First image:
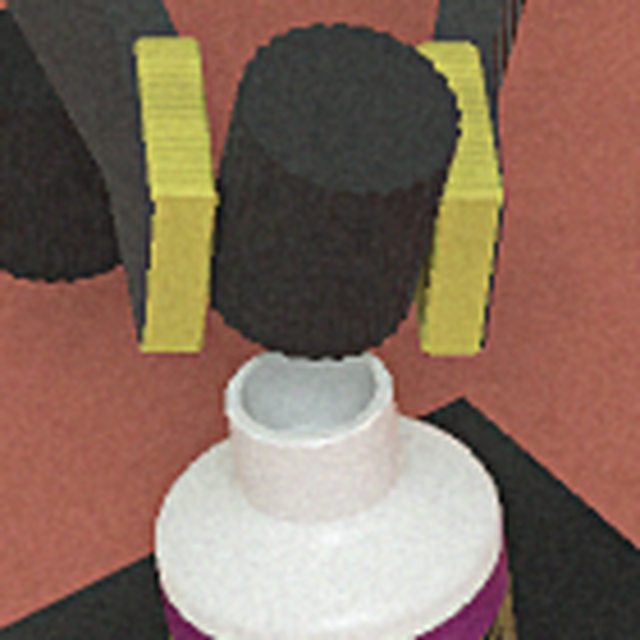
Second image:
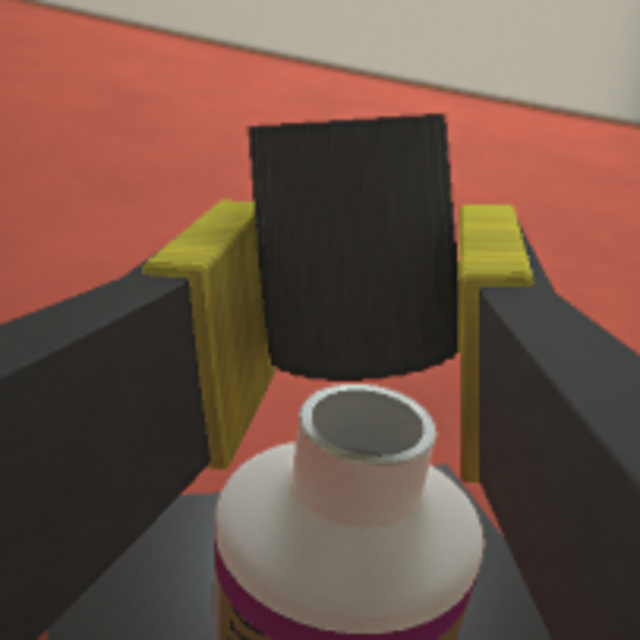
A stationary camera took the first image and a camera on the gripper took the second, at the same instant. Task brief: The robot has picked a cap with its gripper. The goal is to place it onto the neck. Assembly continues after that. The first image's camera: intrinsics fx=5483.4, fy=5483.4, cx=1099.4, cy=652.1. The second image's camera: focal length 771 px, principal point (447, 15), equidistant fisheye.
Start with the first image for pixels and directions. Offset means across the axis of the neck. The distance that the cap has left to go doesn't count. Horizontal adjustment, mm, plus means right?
-2 mm

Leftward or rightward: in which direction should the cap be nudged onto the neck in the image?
Leftward

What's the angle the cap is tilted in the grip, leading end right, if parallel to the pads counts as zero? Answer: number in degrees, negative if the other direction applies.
-4.2

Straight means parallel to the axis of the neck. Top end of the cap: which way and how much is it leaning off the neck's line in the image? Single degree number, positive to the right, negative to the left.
14.4°

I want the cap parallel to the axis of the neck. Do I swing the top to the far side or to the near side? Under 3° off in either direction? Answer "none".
Far side

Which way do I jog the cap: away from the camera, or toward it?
toward
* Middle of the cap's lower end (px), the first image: (306, 275)
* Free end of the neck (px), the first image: (308, 390)
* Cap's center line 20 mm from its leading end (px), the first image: (333, 170)
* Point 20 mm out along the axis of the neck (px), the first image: (289, 263)
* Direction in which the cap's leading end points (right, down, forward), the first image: [-0.28, 0.57, 0.77]
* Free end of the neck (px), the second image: (368, 421)
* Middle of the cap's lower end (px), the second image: (366, 350)
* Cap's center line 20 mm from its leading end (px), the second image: (353, 207)
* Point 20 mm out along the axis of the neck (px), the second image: (387, 308)
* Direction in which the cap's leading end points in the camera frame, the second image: [0.08, 0.99, -0.13]
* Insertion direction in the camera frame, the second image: [-0.17, 0.98, 0.10]
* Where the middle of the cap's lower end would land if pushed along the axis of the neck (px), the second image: (353, 433)
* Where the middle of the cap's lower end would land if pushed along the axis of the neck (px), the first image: (319, 369)

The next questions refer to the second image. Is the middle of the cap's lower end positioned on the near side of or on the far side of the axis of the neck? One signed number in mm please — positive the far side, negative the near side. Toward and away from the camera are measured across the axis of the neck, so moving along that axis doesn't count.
-4

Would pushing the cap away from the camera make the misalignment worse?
No

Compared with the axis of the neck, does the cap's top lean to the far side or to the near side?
Far side

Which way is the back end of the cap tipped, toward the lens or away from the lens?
Away from the lens

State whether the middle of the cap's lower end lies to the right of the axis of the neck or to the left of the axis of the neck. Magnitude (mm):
2 mm left

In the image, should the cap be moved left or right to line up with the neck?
Right
